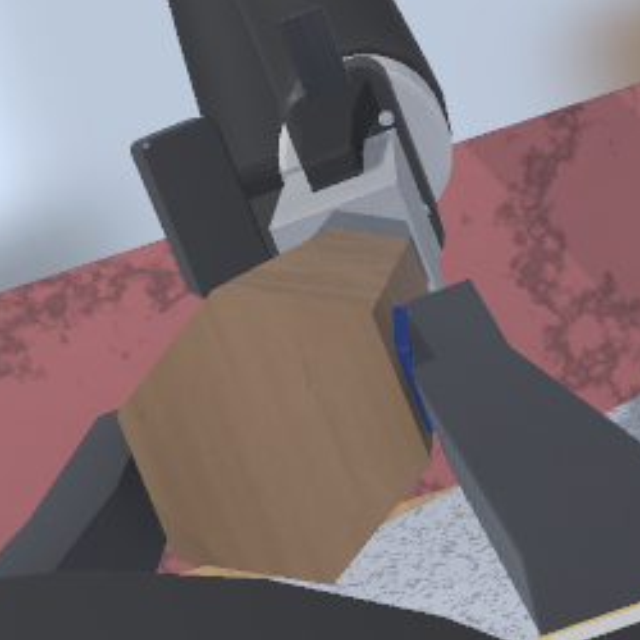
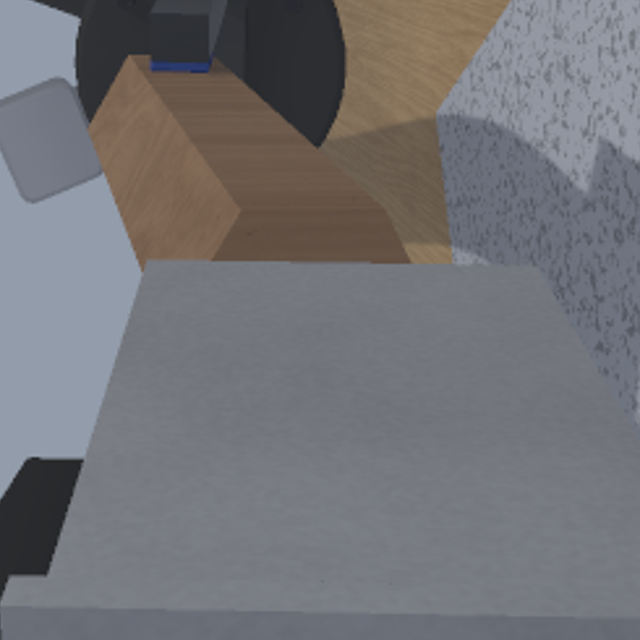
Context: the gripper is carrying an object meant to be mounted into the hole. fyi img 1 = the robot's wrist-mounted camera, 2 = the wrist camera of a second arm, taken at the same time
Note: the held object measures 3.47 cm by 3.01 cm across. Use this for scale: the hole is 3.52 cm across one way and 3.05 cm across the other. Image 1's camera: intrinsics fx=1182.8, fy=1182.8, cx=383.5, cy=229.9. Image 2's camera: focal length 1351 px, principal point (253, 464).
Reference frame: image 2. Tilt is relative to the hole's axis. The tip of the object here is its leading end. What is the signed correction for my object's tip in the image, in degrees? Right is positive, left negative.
-11°
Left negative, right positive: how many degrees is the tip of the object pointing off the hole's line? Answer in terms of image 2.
11°
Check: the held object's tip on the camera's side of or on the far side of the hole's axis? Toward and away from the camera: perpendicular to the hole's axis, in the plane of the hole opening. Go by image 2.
far side
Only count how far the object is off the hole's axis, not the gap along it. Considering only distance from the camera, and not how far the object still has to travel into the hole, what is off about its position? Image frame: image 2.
It is too far from the camera
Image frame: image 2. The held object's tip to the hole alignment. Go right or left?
right
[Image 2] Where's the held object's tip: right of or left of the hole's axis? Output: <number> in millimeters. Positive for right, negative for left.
-2.4
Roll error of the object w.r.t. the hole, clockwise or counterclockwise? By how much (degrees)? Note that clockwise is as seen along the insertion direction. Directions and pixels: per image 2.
counterclockwise, 1°
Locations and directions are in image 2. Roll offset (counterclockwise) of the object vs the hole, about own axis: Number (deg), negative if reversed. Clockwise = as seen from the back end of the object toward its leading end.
+1
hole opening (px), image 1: (360, 275)
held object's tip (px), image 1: (359, 301)
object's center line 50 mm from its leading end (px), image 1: (339, 332)
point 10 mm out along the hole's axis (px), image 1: (360, 287)
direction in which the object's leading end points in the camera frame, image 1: [0.05, -0.05, 1.00]
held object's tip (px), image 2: (307, 331)
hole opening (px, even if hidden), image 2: (334, 417)
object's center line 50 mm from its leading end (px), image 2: (237, 228)
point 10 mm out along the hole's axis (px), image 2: (331, 382)
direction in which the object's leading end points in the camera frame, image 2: [0.18, 0.41, -0.89]
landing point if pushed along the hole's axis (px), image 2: (312, 425)
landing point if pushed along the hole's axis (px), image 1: (360, 265)
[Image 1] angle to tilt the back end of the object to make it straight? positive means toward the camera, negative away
-11°
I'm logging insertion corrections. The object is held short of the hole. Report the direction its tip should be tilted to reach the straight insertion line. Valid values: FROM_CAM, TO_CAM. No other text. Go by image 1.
TO_CAM
